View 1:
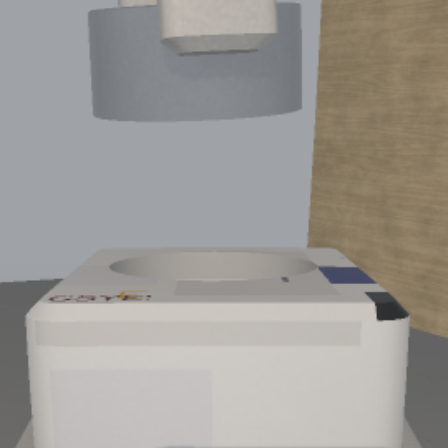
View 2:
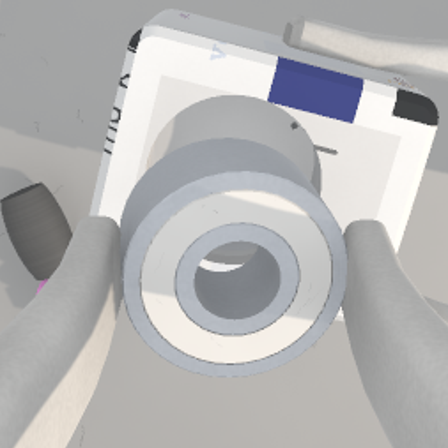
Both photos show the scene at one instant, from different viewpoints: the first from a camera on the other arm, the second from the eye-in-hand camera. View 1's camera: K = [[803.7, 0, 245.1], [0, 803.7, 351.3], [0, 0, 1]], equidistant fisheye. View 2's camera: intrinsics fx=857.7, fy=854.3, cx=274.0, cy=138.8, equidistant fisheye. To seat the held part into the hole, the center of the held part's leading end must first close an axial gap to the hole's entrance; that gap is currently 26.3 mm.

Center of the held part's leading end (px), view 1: (197, 108)
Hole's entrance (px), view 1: (213, 264)
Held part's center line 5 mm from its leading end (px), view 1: (196, 79)
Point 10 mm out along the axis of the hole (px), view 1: (213, 205)
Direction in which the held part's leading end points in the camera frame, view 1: [0.02, 0.92, 0.40]
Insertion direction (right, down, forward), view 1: [-0.01, 0.97, 0.24]
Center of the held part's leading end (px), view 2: (222, 236)
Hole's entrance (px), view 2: (233, 181)
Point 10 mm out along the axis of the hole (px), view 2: (233, 196)
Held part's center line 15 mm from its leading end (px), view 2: (235, 274)
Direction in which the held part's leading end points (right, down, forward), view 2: [-0.19, -0.28, 0.94]
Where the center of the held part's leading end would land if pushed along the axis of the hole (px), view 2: (224, 192)
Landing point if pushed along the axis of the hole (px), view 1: (197, 263)
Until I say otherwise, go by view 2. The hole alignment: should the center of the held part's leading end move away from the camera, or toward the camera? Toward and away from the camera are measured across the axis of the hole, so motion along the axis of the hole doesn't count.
Toward
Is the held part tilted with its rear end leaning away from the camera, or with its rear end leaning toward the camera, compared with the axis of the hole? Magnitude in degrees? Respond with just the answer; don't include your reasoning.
Away, 4°
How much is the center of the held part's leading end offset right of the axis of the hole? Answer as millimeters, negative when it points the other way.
-1.7
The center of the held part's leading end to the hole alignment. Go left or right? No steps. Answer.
Right
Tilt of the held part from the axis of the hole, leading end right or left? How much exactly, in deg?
Left, 9°
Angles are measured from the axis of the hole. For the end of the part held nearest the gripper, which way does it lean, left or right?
right
